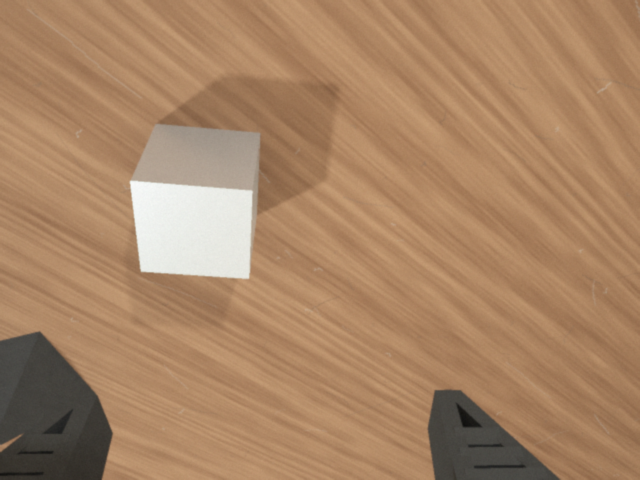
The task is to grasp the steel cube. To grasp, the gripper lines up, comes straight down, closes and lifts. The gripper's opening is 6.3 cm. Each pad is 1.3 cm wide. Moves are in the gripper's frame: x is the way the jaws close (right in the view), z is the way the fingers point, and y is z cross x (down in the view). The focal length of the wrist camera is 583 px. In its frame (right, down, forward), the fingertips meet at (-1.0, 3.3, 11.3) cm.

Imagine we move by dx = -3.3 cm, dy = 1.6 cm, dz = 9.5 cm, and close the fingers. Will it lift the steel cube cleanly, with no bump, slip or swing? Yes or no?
Yes

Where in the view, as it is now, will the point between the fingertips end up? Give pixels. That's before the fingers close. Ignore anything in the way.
(189, 201)

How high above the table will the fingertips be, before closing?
1.7 cm
